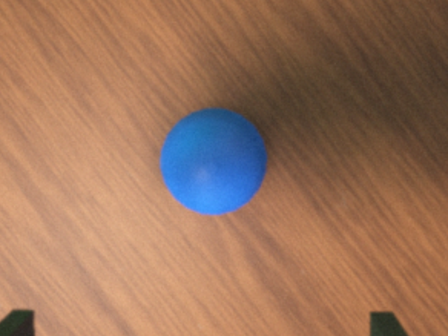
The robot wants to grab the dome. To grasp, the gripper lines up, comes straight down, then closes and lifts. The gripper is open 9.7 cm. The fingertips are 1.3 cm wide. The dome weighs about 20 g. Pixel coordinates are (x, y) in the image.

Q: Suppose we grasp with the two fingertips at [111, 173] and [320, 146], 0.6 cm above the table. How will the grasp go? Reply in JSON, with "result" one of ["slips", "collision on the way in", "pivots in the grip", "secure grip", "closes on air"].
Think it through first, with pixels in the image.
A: Way in: clear.
The fingers overlap it by 1.9 cm from their tips.
Width at the pads: 4.7 cm
Once gripped, the pads press on it about 20° from head-on.
Weight: about 20 g
Center of mass: [212, 163], 0.1 cm horizontally from the middle of where it's gripped
The pads can hold that.
Answer: {"result": "secure grip"}
